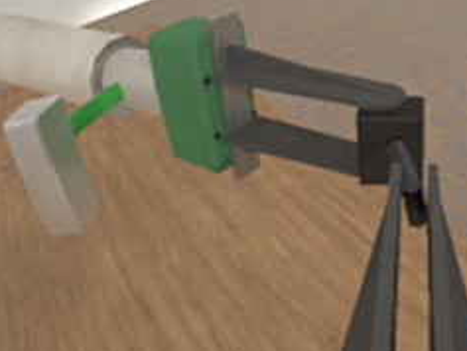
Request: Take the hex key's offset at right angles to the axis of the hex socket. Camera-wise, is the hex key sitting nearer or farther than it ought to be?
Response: nearer
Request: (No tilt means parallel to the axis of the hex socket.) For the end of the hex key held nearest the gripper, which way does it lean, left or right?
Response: right
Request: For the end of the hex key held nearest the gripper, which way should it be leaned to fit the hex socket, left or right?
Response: left
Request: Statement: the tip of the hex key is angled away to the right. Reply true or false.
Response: false
